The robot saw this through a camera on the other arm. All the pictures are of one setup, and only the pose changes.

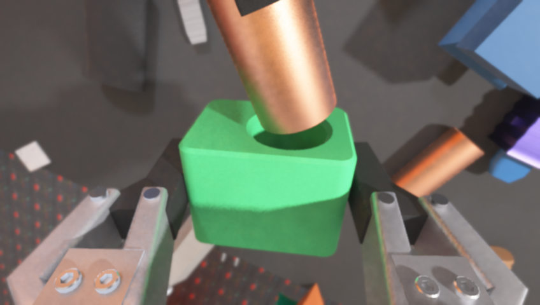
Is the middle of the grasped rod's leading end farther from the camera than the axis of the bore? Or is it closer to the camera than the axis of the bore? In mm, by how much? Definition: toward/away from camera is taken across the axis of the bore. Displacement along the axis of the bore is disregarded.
2 mm closer

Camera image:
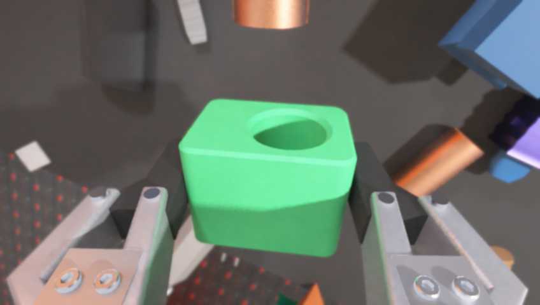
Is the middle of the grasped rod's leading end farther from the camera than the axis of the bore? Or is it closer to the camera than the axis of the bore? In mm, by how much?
20 mm farther

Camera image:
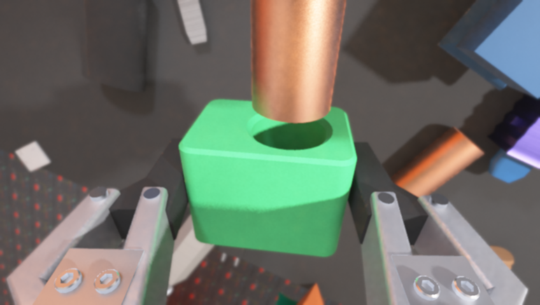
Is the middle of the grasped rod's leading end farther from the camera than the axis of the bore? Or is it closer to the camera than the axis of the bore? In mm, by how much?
0 mm

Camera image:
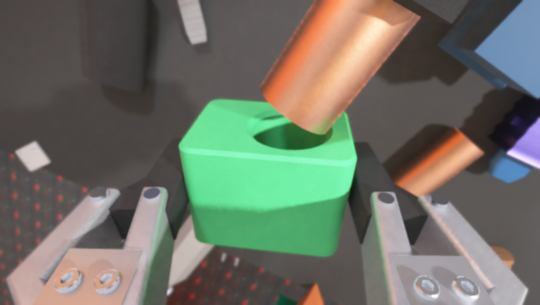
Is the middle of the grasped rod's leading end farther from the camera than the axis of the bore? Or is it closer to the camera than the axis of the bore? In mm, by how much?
3 mm closer

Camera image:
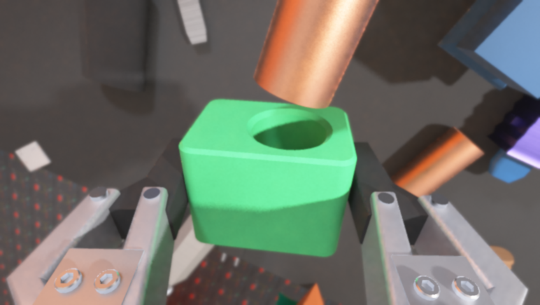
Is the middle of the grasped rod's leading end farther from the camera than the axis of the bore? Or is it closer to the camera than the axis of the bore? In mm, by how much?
0 mm
